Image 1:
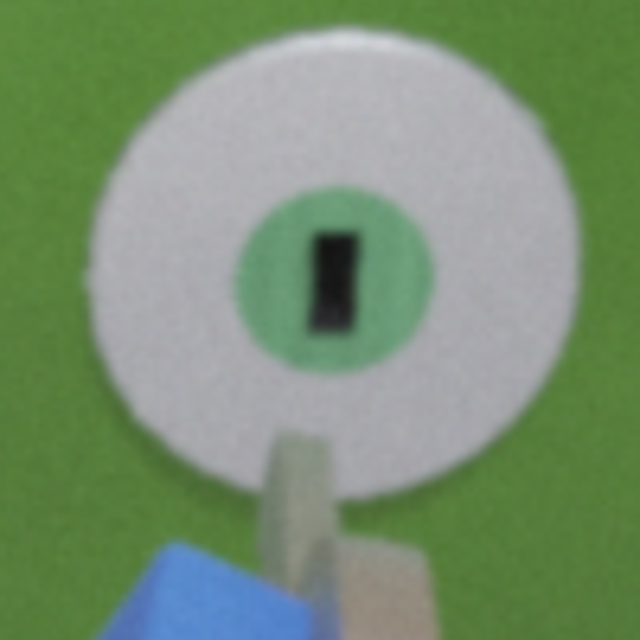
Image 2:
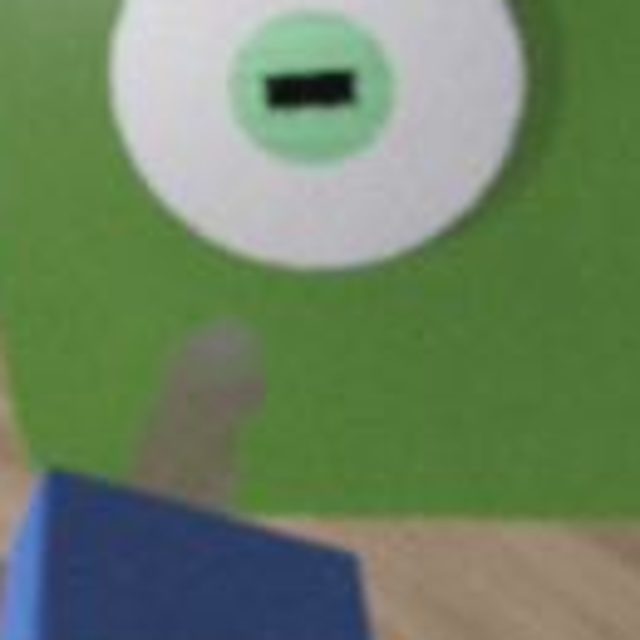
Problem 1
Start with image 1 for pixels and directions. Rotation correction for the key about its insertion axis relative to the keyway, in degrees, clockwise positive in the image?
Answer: -11
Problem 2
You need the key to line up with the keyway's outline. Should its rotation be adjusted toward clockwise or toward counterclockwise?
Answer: It should be adjusted toward counterclockwise.
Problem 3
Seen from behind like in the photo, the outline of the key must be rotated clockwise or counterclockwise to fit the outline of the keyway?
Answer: counterclockwise
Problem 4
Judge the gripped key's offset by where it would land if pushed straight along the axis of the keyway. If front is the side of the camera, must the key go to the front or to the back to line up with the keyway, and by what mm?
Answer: To the back, 1.7 mm.
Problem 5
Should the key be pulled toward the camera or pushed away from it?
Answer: pushed
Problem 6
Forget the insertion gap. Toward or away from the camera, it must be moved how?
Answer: Away from the camera
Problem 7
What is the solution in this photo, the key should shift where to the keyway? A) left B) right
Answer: B
